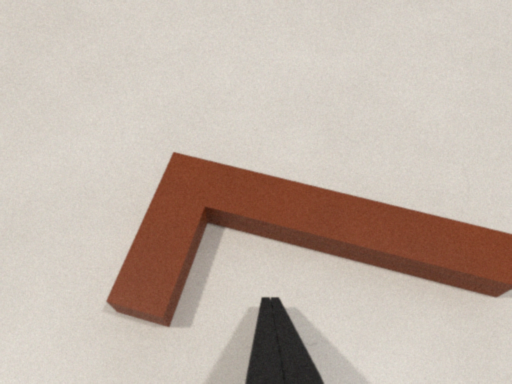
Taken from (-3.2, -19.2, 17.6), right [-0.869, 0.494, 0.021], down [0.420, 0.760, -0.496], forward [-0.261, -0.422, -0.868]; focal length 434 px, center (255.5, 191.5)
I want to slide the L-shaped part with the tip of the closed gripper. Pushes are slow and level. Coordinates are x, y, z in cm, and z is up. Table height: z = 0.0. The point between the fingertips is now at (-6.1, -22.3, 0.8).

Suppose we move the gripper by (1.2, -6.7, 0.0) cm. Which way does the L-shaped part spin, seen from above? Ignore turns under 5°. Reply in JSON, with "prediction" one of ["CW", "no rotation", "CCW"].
{"prediction": "CW"}

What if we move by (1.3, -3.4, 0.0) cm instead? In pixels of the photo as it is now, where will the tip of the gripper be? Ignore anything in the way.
(201, 258)
